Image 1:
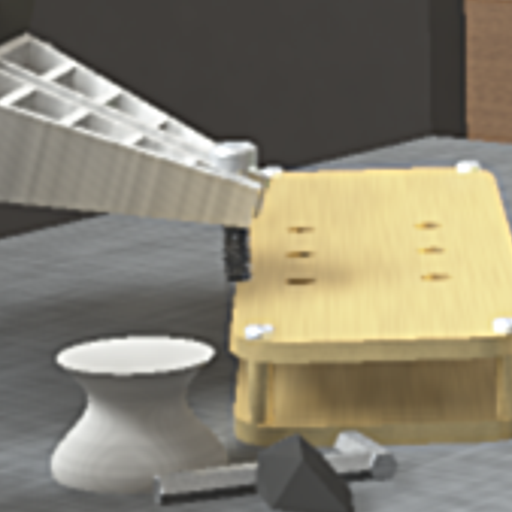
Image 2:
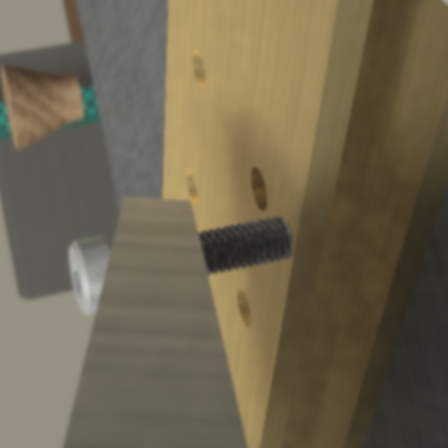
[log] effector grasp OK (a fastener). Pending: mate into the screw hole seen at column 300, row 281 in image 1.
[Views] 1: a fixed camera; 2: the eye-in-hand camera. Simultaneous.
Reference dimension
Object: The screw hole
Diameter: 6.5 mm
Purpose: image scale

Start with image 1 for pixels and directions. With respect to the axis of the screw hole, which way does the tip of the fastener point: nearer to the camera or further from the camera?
Further
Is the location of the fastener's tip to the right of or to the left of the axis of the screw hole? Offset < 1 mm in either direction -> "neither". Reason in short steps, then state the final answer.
Tip at (238, 280), screw hole at (300, 281)
Gap along the axis ≈ 1.4 mm
Pushed straight in, it lands at (238, 287)
Its miss has a component of 61.7 px to the left
Scale that way ≈ 4.89 px/mm
Offset = 61.7 / 4.89 = 12.6 mm
Answer: Left
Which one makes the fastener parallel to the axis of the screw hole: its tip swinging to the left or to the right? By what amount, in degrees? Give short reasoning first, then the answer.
Tip at (238, 280)
20 mm back along its center line: (234, 184)
If it were straight, that would be at (235, 183)
The difference has a component of 1.1 px to the left
At about 4.94 px/mm, that's 1.1 / 4.94 = 0.2 mm
Its rear end leans asin(0.2 / 20) = 1° that way, so its tip points to the right
Answer: Left, 1°
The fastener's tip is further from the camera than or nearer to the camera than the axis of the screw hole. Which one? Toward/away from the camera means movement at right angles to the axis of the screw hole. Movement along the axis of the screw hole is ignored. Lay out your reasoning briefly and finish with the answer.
Image 1: tip at (238, 280), screw hole at (300, 281)
Image 2: tip at (285, 237), screw hole at (258, 189)
Let g be the gap along the axis, d the offset away from image 1's camera, and s the offset to the right in image 1
s ≈ -12.6 mm
In image 1 it looks 0.6 mm out along the axis: 0.98 g + 0.2 d = 0.6
In image 2 it looks 6.8 mm across the axis (down is positive): 0.67 d - 0.74 s = 6.8
Solving: g = 1.4 mm, d = -3.8 mm
Answer: Nearer
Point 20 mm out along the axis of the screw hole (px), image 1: (297, 185)
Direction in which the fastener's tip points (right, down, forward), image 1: [0.05, 0.95, 0.31]
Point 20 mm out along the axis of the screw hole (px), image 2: (123, 217)
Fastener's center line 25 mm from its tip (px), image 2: (98, 274)
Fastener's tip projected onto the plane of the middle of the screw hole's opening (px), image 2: (295, 235)
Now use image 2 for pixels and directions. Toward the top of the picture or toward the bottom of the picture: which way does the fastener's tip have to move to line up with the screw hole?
Up
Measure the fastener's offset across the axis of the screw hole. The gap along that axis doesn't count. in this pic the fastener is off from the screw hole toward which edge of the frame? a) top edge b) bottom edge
b
